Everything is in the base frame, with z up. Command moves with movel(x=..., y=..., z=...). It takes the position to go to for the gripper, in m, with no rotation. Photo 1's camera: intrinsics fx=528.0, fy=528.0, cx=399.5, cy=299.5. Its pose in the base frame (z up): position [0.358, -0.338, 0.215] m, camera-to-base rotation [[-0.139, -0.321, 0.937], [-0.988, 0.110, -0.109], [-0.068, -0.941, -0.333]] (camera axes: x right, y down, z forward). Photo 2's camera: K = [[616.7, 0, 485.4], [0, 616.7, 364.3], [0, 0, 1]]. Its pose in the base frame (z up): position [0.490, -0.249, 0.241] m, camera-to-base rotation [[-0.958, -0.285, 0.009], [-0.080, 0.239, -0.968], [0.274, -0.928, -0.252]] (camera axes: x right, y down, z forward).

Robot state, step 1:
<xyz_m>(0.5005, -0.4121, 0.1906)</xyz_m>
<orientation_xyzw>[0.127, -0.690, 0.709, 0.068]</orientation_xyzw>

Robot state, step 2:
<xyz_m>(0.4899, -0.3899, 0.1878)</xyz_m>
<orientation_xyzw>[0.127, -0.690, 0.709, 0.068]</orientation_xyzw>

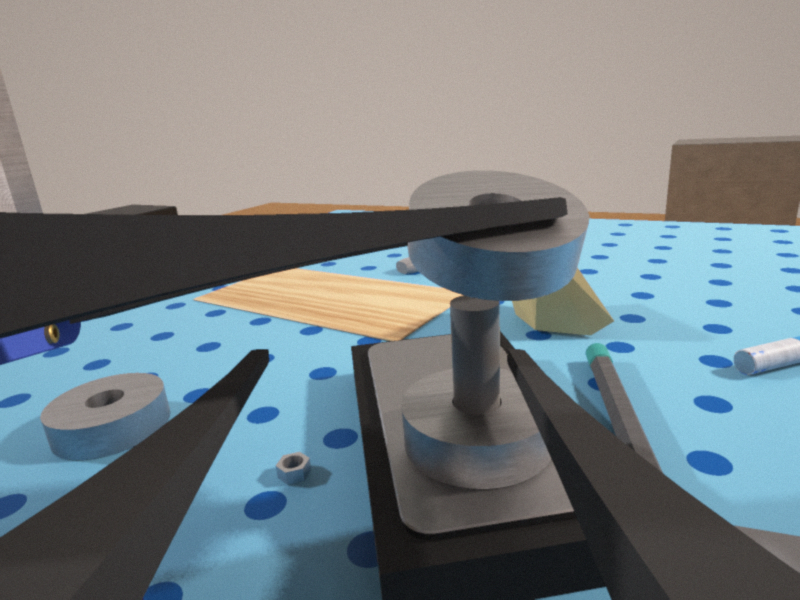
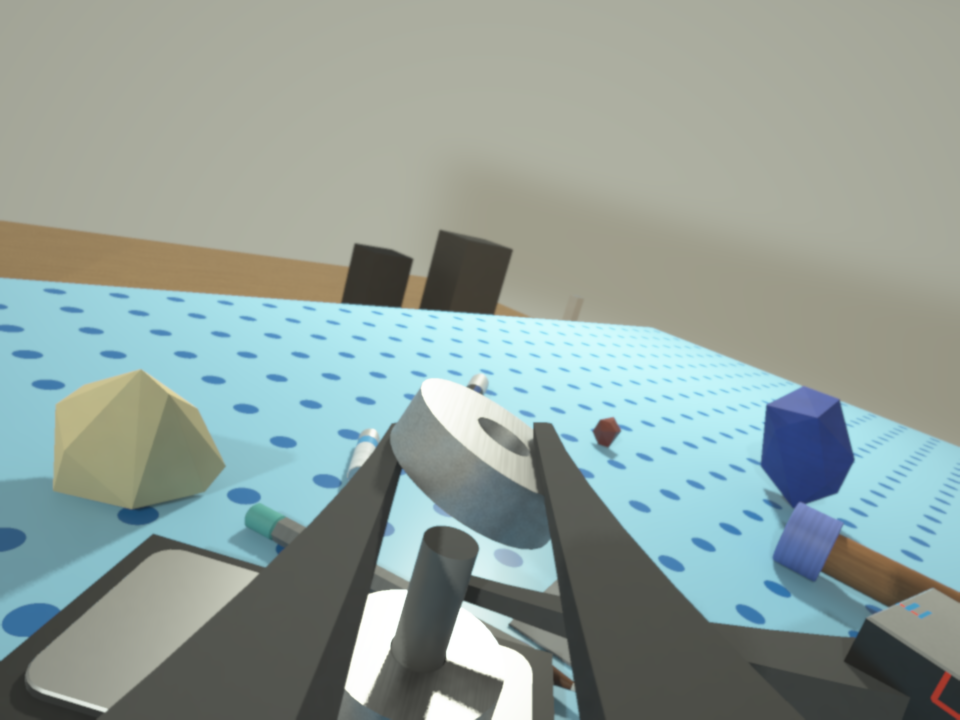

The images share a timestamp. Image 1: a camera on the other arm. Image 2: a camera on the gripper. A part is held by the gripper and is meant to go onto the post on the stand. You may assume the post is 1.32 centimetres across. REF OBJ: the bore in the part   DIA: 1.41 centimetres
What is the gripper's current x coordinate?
0.4899
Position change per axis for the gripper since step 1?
(-0.0106, 0.0222, -0.0028)
